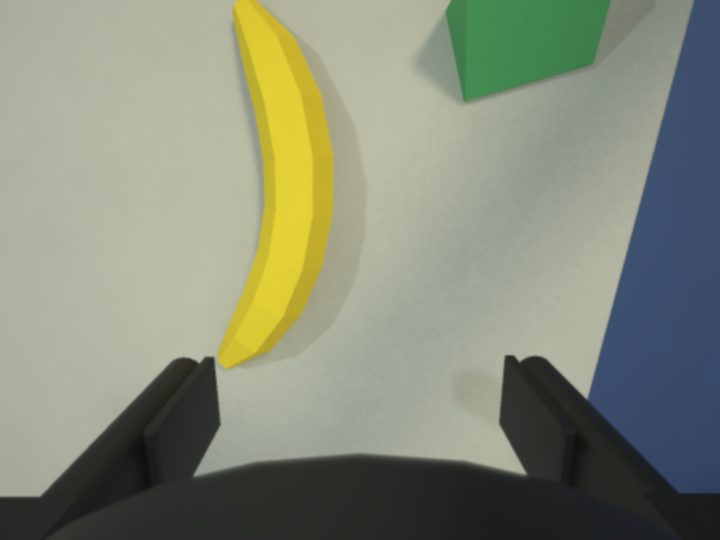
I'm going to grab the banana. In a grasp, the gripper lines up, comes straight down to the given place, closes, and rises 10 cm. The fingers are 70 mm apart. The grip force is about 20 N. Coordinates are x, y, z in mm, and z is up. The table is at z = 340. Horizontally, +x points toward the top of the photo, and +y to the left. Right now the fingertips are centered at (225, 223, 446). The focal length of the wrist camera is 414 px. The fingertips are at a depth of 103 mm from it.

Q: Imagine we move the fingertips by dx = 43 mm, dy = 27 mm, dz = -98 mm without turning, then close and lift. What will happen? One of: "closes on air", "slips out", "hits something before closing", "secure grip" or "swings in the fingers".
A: secure grip

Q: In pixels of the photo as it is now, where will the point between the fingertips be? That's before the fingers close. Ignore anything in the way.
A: (299, 193)
